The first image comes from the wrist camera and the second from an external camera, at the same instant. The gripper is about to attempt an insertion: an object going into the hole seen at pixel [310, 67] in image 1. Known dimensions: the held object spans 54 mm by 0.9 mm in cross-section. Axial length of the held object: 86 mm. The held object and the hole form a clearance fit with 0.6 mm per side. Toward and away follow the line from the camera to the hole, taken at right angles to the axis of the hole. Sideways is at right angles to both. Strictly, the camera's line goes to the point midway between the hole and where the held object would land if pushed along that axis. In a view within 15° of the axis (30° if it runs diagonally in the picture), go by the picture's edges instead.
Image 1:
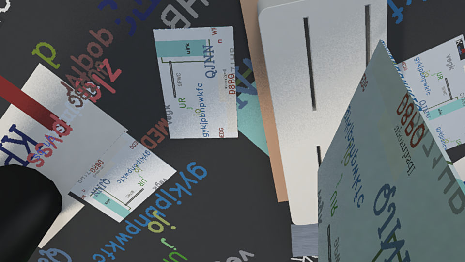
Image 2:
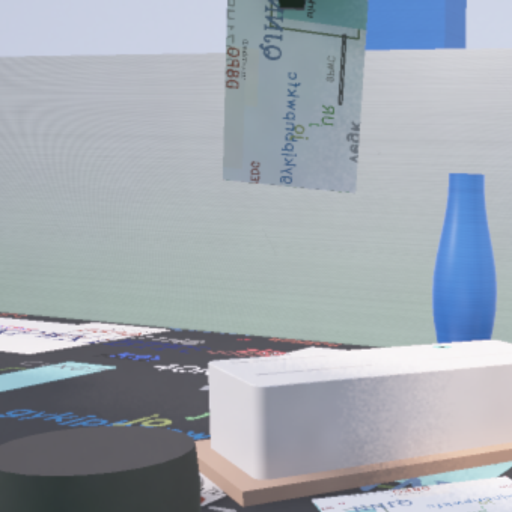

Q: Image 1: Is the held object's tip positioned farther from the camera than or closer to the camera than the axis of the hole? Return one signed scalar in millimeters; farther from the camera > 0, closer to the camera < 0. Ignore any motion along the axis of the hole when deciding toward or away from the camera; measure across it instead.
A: -10.6
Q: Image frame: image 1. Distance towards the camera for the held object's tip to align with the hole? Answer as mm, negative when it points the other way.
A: -10.6
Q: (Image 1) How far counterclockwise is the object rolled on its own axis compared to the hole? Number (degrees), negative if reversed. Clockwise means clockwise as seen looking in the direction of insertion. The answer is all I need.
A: -25
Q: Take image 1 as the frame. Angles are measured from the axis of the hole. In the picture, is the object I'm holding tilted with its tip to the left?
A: No
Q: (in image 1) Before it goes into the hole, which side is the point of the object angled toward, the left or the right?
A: It's angled toward the right.
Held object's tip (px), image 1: (345, 113)
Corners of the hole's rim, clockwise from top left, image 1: (303, 19), (307, 18), (316, 110), (313, 111)
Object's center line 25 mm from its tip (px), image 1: (352, 155)
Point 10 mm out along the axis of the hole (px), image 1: (313, 74)
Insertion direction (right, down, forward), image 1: [0.04, -0.50, 0.87]
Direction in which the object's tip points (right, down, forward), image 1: [0.20, -0.52, 0.83]
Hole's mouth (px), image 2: (319, 369)
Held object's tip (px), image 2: (290, 186)
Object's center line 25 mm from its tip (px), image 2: (293, 126)
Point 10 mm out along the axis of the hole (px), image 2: (318, 347)
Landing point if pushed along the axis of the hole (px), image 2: (292, 371)
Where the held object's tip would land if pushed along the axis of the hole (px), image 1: (310, 47)
